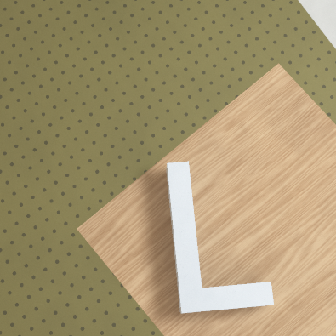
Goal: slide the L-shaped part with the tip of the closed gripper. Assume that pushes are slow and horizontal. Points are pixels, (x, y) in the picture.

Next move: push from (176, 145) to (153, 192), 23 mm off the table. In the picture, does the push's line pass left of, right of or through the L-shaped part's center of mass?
Left of it

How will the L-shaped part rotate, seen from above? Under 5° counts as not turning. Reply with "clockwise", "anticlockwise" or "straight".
anticlockwise
